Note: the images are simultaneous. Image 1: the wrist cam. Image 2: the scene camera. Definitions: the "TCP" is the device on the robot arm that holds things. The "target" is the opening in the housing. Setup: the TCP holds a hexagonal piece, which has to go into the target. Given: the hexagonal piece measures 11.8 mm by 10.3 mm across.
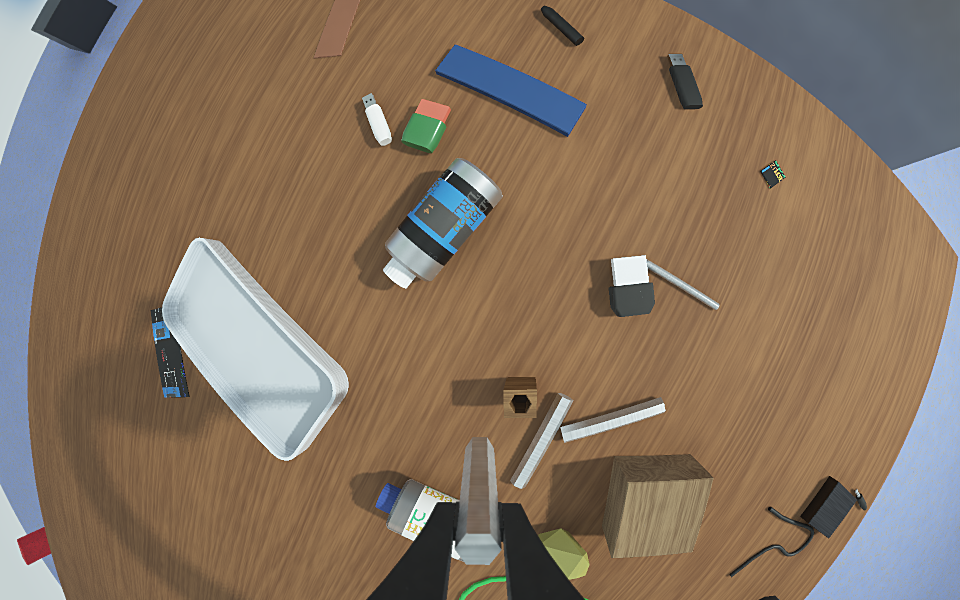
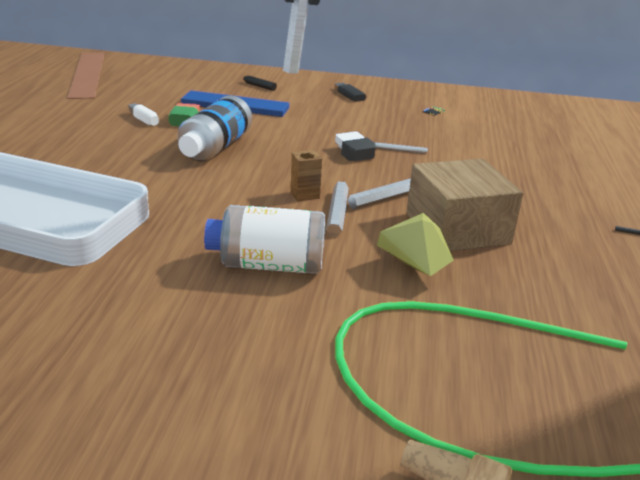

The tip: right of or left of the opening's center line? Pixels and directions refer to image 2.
Left
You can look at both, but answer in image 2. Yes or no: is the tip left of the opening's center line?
Yes
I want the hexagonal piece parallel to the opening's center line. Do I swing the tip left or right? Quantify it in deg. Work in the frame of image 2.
6.0° right
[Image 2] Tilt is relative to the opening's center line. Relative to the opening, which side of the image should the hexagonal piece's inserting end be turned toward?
Right
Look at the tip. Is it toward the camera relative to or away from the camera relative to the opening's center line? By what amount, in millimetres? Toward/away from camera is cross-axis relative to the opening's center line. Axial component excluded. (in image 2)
5 mm toward
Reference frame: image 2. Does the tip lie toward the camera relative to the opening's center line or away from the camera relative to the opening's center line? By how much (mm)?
5 mm toward
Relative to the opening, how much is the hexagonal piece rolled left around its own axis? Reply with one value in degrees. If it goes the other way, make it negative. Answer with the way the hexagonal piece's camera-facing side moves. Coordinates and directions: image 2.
1.9
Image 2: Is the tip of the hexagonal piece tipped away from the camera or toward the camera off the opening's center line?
Toward
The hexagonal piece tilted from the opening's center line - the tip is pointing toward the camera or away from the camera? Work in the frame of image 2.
Toward
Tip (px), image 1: [479, 448]
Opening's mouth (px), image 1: [520, 404]
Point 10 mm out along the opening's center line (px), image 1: [519, 409]
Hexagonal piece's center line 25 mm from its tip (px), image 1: [479, 473]
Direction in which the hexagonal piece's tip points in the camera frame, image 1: [0.01, -0.01, 1.00]
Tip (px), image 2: [290, 71]
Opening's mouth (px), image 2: [306, 155]
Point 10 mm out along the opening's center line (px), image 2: [307, 143]
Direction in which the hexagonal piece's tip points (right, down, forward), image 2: [-0.16, 0.87, 0.46]
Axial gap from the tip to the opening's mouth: 68 mm
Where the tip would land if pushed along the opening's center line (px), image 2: [287, 157]
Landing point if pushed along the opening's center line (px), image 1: [493, 404]
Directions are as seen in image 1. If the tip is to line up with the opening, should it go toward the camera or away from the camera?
Toward
